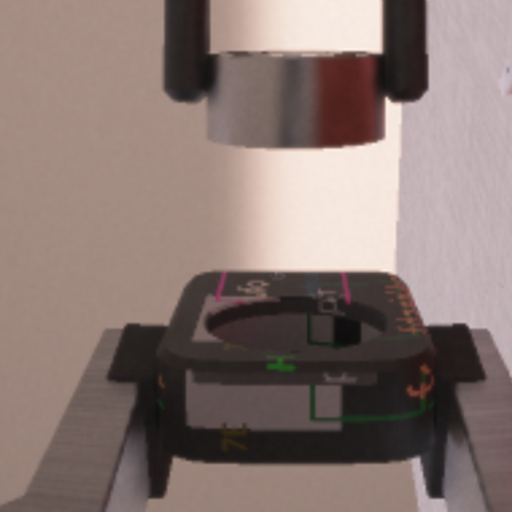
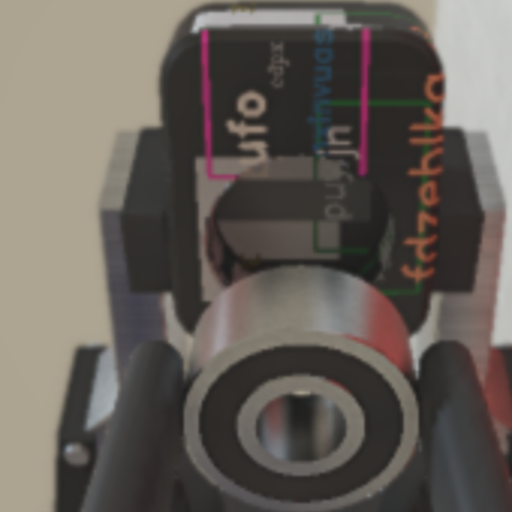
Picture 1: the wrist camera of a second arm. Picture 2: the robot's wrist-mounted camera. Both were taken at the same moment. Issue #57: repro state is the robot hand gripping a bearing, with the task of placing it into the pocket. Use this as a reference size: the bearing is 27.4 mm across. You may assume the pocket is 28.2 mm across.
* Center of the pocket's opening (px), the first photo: (295, 321)
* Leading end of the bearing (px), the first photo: (295, 137)
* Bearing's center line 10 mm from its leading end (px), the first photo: (295, 73)
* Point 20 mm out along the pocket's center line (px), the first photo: (295, 200)
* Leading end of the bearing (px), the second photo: (301, 361)
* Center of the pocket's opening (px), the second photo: (301, 243)
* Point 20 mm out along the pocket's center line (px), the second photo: (301, 316)
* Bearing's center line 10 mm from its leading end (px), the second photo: (301, 411)
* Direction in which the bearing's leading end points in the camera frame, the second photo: [0.00, -0.45, 0.89]
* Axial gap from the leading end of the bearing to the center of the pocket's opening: 30 mm
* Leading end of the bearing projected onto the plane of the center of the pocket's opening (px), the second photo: (301, 243)
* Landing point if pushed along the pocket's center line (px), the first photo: (295, 321)
